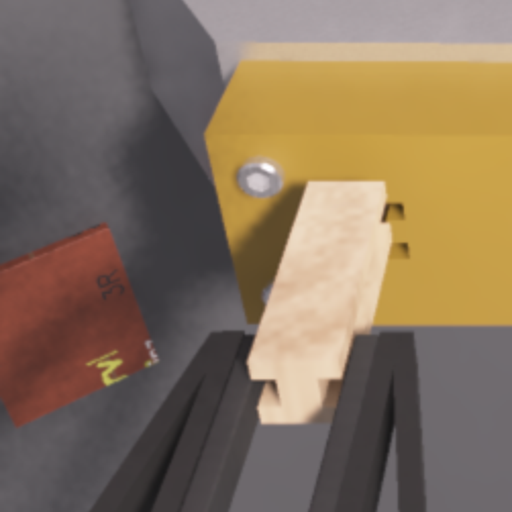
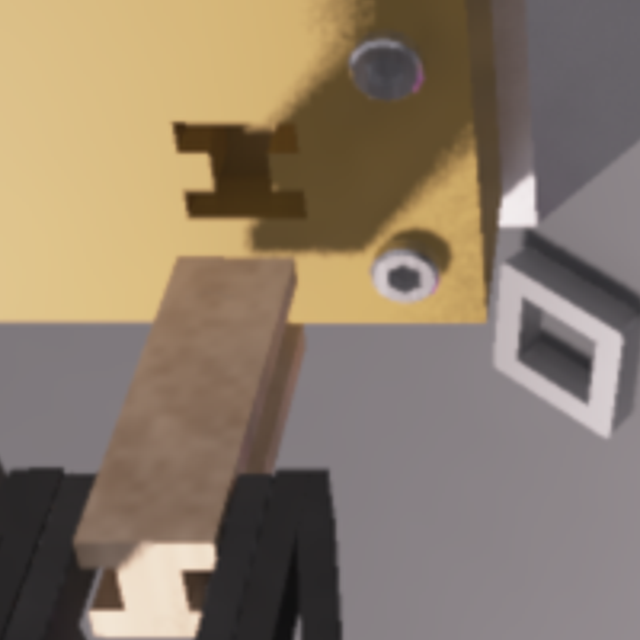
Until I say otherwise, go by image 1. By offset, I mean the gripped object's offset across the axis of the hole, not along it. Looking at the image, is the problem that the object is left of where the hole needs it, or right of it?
It's left of it.
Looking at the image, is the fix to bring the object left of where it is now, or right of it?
The fix is to bring it right.
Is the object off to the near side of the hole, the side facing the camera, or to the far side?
near
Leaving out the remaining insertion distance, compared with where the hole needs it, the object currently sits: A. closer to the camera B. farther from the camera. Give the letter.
A
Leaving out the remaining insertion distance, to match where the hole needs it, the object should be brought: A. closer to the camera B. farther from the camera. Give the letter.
B
